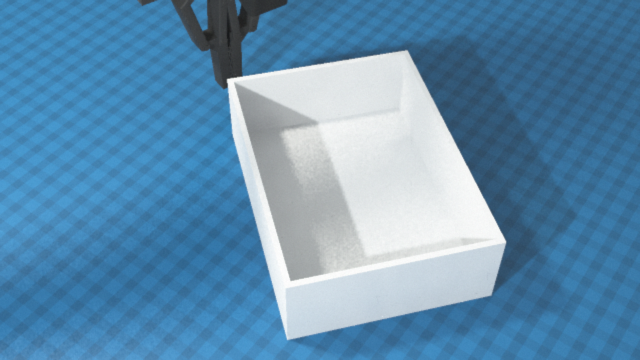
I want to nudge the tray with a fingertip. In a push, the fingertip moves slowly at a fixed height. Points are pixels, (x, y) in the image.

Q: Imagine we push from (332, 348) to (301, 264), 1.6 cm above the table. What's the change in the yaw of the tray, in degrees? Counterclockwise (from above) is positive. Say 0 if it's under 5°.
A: -12
